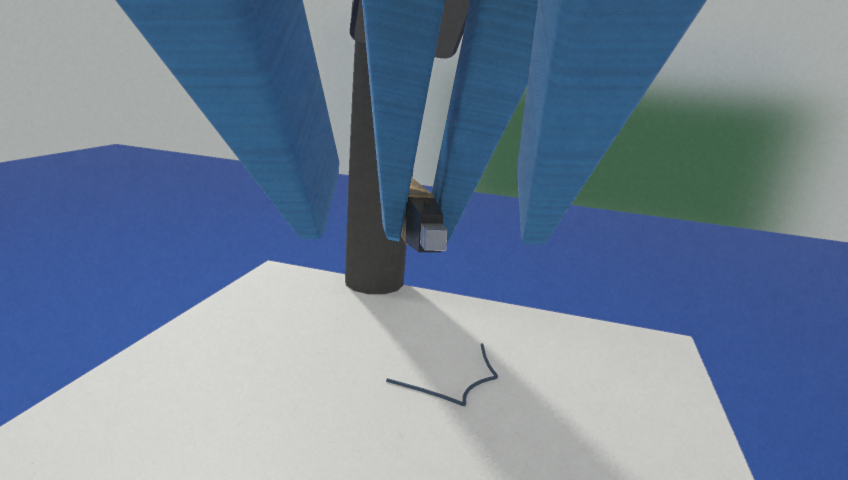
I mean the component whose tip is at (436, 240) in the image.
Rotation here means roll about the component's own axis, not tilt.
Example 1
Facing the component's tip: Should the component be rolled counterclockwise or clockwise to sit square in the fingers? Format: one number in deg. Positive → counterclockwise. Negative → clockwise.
-8
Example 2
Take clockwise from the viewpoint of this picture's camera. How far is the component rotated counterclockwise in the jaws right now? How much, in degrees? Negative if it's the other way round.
8
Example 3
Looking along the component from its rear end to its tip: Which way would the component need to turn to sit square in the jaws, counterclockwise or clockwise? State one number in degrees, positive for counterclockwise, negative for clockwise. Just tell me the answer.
8
